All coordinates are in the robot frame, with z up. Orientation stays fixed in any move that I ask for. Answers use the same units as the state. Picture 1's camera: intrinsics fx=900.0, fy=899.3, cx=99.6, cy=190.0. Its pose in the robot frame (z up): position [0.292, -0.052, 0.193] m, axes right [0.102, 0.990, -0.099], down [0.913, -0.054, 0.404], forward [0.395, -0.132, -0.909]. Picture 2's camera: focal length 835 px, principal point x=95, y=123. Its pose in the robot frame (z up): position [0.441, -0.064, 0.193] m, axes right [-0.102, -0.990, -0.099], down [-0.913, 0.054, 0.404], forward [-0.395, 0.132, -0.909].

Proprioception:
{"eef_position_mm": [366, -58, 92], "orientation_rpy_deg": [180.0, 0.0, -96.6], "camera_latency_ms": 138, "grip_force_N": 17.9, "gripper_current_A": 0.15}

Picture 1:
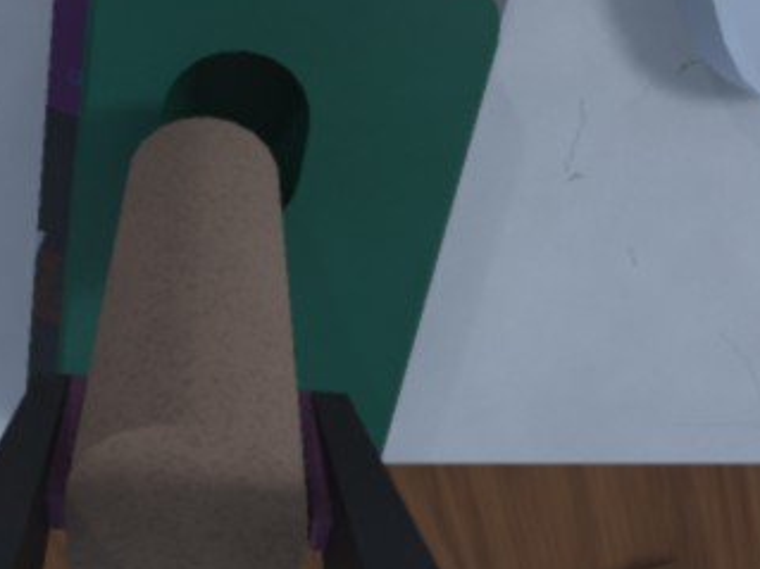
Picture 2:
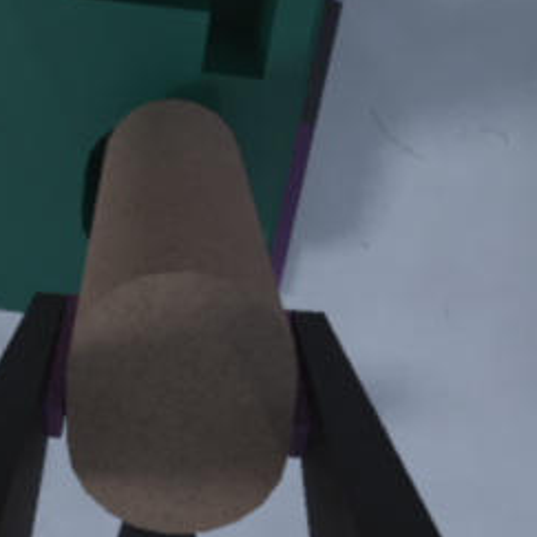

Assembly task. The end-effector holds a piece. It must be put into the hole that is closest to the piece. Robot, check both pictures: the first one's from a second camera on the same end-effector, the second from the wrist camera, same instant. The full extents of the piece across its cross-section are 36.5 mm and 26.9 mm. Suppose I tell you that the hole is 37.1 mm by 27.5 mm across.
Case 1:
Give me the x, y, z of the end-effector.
[366, -58, 92]
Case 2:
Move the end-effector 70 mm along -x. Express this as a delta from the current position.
[-70, 0, 0]
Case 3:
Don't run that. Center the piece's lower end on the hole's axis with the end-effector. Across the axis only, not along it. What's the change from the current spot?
[-8, 6, 0]
